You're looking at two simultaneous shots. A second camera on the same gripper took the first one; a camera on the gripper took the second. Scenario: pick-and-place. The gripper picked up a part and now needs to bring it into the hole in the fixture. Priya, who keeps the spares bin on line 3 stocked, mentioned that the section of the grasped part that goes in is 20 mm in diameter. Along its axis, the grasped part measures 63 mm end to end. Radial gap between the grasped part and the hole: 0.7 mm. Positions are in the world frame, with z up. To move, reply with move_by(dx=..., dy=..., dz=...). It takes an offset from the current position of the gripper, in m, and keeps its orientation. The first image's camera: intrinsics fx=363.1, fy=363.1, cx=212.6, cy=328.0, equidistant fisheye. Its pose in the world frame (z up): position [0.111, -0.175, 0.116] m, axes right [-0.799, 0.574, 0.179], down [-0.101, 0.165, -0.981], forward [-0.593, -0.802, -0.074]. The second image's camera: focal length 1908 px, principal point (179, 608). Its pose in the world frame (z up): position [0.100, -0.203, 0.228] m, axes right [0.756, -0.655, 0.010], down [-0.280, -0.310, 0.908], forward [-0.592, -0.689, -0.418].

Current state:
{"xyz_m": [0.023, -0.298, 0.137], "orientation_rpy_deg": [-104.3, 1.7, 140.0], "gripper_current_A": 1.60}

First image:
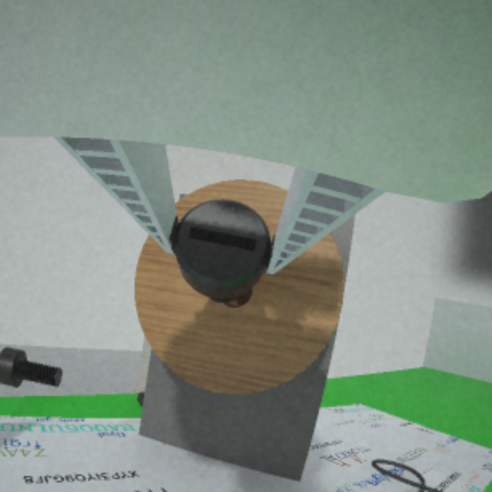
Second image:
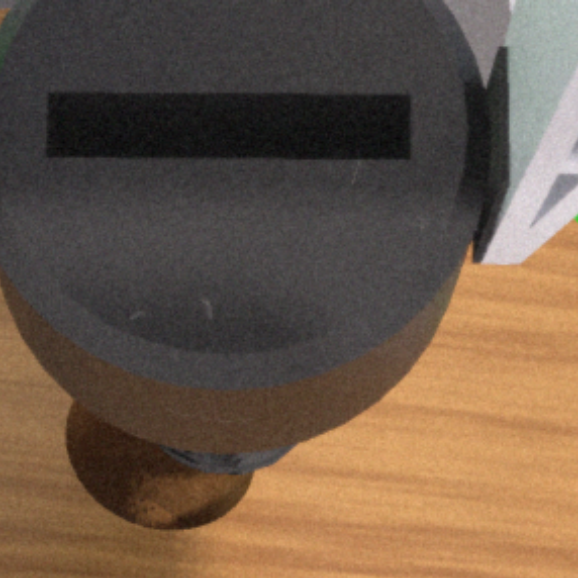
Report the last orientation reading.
[-104.3, 1.7, 140.0]

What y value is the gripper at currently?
-0.298 m

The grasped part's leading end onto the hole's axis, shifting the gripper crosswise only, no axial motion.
move_by(dx=-0.002, dy=0.003, dz=0.000)
